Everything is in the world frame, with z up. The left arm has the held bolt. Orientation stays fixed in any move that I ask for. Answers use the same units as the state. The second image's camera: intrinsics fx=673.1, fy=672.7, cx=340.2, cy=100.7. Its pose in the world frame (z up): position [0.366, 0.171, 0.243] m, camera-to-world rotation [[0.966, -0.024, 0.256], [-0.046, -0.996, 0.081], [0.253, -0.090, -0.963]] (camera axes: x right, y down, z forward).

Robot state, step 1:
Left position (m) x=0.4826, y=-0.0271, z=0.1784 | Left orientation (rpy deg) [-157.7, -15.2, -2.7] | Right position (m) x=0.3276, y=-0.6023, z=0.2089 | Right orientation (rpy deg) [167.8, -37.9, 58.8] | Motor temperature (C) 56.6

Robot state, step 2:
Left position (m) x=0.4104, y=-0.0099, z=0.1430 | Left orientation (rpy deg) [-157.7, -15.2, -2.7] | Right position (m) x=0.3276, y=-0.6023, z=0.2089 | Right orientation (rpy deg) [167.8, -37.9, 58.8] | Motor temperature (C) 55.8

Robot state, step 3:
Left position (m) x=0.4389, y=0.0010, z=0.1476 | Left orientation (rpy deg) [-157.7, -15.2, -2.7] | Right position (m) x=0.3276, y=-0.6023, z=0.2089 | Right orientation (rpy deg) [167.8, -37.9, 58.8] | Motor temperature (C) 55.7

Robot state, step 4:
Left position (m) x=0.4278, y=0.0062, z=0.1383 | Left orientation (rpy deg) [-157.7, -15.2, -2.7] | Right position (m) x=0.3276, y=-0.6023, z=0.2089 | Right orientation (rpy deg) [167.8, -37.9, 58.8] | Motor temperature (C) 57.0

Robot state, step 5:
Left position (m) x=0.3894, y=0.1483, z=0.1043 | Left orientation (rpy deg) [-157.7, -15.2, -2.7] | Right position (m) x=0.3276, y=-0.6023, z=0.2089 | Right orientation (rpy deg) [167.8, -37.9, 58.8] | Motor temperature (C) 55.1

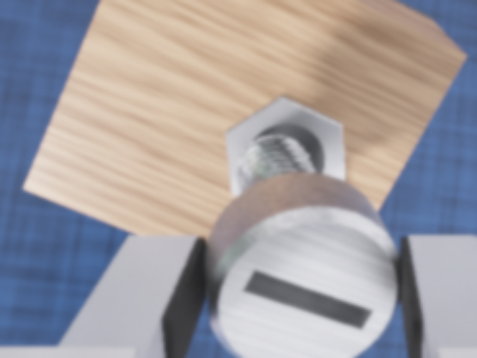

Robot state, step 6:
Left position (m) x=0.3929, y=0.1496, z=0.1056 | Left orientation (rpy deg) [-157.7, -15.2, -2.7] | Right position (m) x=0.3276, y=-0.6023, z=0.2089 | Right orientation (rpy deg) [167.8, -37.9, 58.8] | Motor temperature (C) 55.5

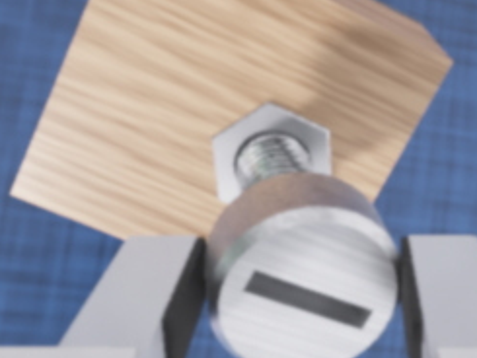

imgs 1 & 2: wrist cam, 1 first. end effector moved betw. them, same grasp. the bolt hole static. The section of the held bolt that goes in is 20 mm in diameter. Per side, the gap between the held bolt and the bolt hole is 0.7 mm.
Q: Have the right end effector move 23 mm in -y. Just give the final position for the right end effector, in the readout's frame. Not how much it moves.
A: x=0.3276, y=-0.6253, z=0.2089

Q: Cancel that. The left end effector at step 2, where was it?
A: x=0.4104, y=-0.0099, z=0.1430

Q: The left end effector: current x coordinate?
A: 0.3929
